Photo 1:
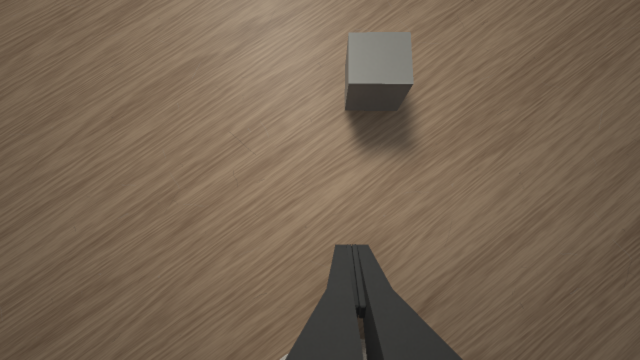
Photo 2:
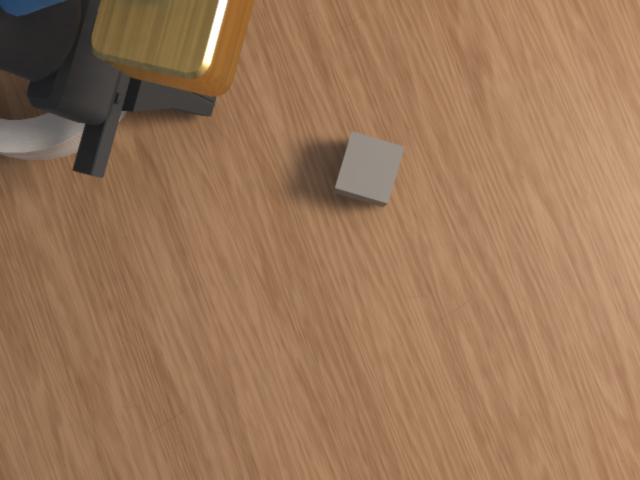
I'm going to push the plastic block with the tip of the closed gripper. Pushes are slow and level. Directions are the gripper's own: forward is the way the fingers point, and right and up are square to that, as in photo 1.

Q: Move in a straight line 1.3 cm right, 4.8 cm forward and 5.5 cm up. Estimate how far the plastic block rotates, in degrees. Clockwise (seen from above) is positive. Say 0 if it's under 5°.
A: 0
